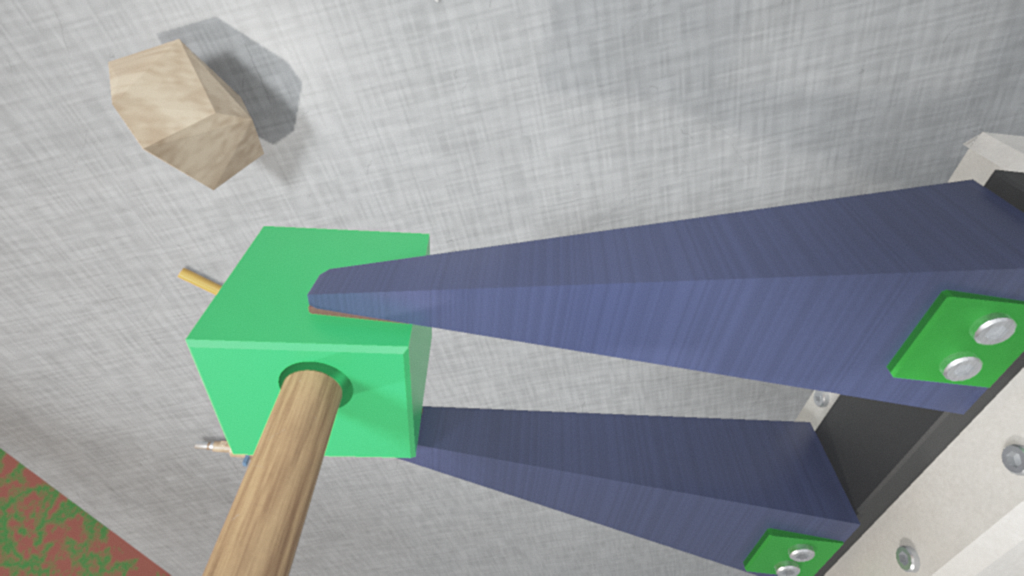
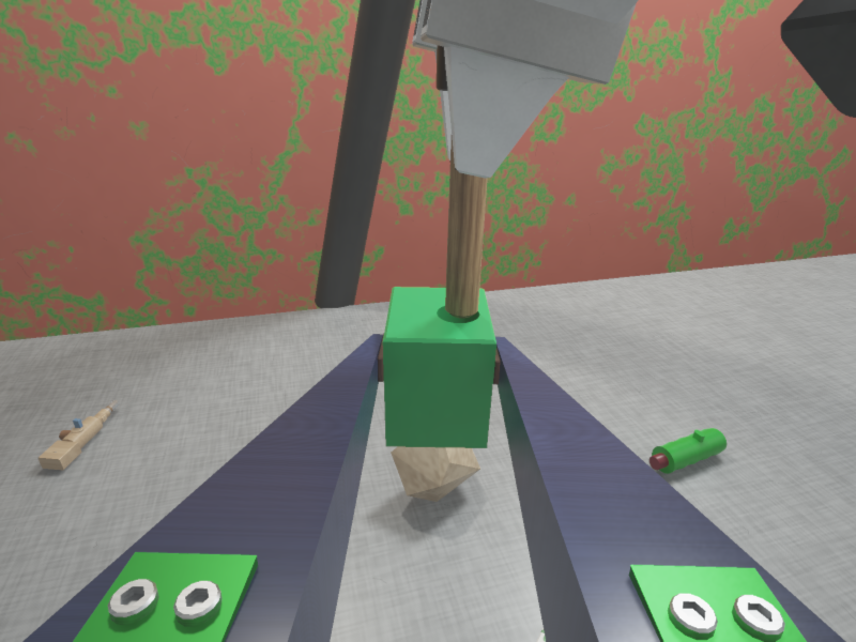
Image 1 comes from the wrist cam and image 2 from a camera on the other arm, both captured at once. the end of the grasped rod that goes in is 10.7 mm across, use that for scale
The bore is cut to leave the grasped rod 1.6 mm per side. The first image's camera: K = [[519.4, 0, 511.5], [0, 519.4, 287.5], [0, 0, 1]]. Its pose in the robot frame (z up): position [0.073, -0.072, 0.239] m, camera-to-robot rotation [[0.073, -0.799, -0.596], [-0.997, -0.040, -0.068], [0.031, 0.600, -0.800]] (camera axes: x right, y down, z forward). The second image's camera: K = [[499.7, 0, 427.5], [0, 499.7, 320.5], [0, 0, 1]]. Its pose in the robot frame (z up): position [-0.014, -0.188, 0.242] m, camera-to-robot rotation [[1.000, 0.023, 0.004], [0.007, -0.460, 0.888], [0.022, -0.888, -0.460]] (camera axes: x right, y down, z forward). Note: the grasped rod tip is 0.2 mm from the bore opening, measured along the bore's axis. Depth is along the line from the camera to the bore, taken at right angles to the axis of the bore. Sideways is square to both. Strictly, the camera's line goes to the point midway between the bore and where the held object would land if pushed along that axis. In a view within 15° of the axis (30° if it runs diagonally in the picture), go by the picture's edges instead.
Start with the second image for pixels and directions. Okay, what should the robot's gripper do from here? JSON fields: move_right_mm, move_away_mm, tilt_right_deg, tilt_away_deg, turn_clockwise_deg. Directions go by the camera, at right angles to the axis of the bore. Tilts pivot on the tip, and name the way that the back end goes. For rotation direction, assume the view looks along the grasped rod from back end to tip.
{"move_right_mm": -1.0, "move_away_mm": -0.1, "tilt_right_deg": 0, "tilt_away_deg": 0, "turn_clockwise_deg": 0}
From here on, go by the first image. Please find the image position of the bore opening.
(316, 387)
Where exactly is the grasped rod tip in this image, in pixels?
(315, 384)
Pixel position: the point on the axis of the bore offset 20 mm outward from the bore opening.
(282, 480)
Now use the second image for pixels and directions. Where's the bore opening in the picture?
(458, 313)
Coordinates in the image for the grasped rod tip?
(461, 313)
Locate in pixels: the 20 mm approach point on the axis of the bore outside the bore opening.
(461, 255)
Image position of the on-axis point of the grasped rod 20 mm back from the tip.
(464, 254)
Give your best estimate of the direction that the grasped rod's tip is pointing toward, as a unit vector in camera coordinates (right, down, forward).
[-0.02, 0.89, 0.46]
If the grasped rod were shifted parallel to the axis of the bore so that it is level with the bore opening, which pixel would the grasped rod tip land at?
(461, 313)
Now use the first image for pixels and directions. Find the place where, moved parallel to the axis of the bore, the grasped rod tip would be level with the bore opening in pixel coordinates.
(315, 383)
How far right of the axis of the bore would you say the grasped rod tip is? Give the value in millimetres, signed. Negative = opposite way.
0
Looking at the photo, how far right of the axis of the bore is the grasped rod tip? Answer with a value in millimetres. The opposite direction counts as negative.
0
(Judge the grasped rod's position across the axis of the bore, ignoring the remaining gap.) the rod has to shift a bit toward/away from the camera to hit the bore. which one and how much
away, 1 mm
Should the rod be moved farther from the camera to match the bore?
Yes
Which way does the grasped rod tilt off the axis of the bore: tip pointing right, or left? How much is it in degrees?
0.2 degrees left
